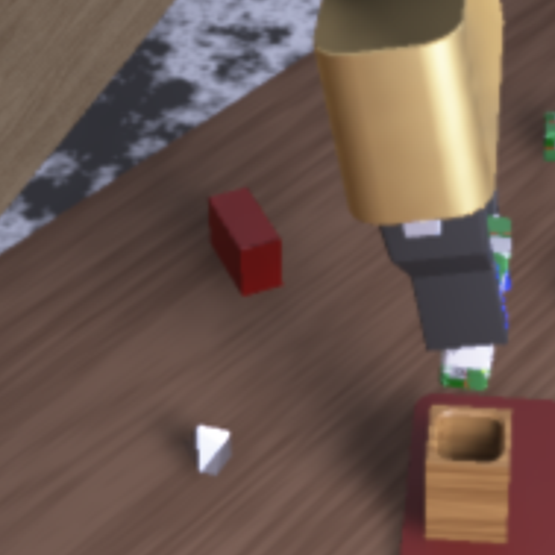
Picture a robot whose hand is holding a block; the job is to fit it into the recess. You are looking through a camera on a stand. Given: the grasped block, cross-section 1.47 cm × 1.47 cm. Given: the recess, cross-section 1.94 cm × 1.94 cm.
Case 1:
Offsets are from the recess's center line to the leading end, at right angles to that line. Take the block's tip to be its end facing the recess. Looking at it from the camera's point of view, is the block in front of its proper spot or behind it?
behind

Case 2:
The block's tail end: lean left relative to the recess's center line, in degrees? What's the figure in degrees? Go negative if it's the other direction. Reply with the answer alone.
-5

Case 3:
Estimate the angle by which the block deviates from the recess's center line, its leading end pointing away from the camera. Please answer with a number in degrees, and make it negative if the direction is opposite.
6
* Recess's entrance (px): [469, 435]
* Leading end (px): [463, 370]
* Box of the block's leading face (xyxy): [438, 349, 488, 391]
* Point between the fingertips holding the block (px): [469, 313]
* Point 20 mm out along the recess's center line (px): [471, 387]
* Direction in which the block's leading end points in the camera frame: [-0.06, 0.76, 0.64]
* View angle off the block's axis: 41 degrees
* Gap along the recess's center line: 0.0164 m
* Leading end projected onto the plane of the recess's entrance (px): [462, 409]
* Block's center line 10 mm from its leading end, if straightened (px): [464, 345]
